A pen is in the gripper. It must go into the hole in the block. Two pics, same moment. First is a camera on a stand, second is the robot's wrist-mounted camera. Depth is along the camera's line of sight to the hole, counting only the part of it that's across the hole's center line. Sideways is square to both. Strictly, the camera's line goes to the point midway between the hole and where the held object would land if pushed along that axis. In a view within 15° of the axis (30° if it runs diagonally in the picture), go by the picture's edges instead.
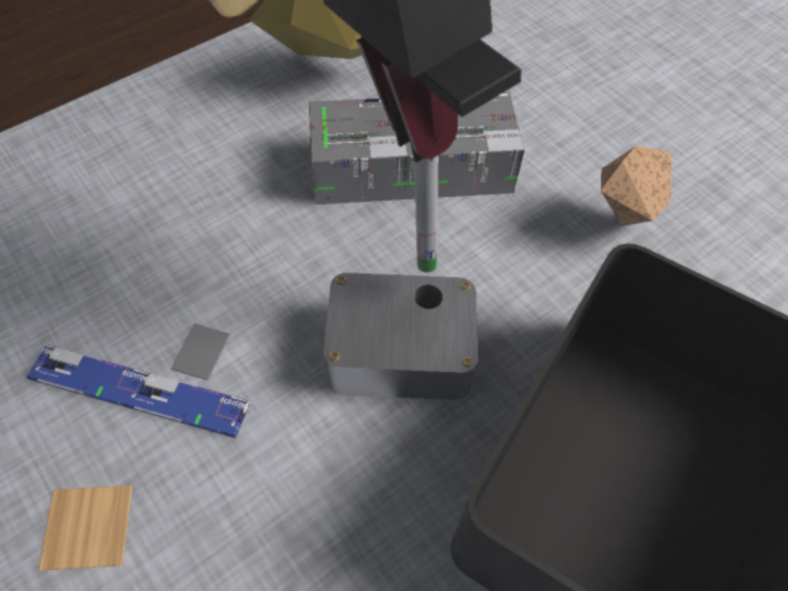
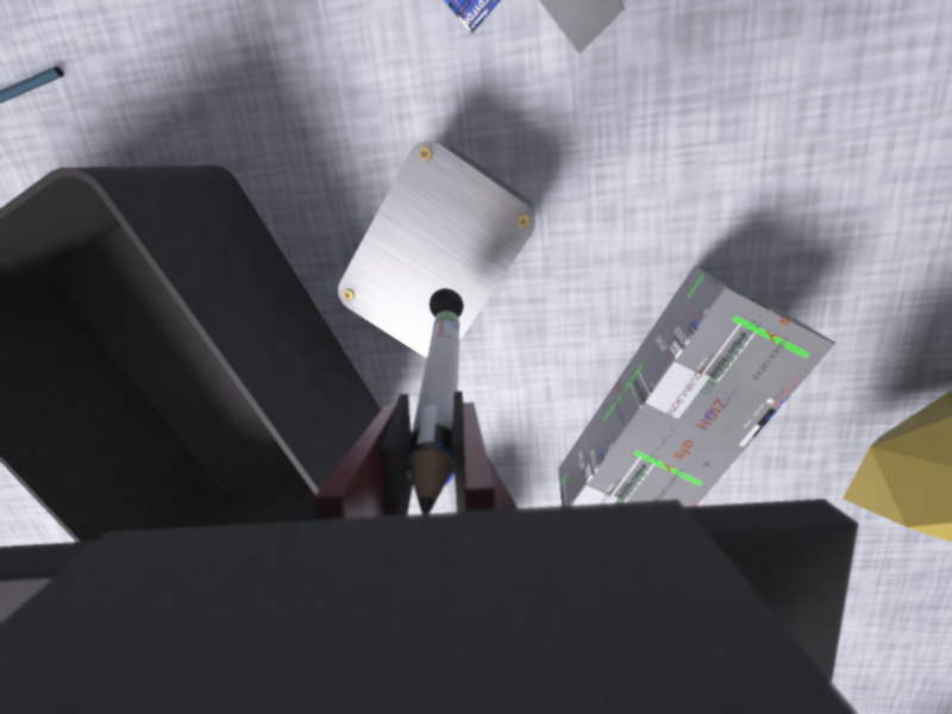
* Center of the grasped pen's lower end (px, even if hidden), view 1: [426, 266]
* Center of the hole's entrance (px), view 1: [428, 296]
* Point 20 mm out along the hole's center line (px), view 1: [430, 275]
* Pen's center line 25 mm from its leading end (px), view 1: [426, 231]
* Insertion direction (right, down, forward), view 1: [-0.02, 0.52, 0.85]
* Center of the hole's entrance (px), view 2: [446, 305]
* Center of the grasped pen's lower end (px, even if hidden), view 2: [446, 323]
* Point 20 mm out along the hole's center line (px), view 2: [437, 320]
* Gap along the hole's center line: 23.0 mm
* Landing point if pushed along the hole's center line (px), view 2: [455, 305]
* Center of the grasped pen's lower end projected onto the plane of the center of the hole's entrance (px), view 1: [424, 291]
